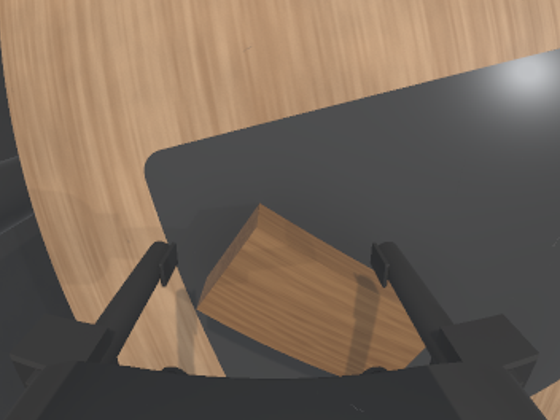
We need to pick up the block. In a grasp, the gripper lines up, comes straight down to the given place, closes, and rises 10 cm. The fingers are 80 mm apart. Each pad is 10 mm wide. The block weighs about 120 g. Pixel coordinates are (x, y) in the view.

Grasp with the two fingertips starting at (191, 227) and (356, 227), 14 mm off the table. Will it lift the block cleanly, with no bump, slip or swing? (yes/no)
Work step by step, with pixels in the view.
Way in: clear.
The fingers overlap it by 17 mm from their tips.
They meet a corner or a slope.
That's too steep for friction to hold.
Answer: no
